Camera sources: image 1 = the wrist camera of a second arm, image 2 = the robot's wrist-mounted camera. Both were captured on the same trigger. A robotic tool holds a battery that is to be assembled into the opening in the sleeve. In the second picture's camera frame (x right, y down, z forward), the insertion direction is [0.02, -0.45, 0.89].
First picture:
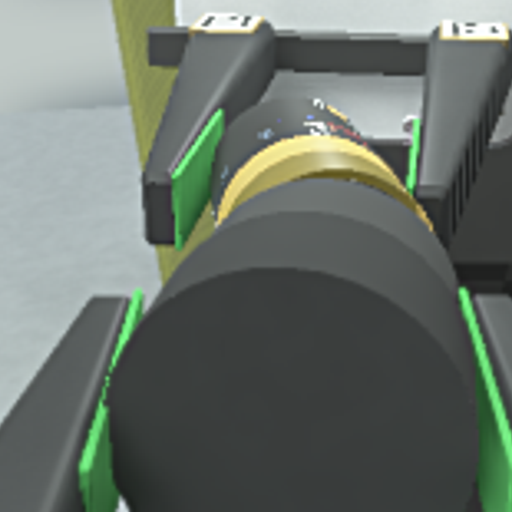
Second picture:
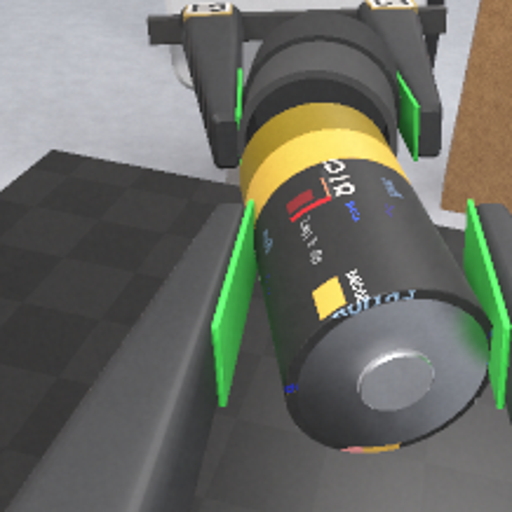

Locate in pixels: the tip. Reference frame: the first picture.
(333, 276)
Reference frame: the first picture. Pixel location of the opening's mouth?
(324, 307)
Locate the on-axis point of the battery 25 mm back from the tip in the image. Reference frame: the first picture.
(312, 227)
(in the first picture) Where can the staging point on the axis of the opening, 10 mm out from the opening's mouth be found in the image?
(332, 281)
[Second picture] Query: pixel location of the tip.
(314, 169)
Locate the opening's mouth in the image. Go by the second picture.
(317, 144)
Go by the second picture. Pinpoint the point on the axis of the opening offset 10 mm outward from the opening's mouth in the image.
(315, 165)
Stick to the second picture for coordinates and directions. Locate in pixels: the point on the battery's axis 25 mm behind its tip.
(340, 236)
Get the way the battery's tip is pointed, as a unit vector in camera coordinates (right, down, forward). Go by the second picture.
[-0.22, -0.47, 0.85]
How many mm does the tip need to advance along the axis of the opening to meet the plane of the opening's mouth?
12.0 mm
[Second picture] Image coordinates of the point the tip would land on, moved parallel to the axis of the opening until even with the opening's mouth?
(317, 144)
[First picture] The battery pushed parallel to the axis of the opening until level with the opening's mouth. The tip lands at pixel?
(324, 307)
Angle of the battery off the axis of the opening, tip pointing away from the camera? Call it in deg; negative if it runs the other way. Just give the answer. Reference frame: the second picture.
0
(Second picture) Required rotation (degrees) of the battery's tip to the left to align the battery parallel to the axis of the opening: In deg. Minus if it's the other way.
-14
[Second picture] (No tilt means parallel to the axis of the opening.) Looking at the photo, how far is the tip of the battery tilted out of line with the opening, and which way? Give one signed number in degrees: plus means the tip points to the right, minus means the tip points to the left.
-14°
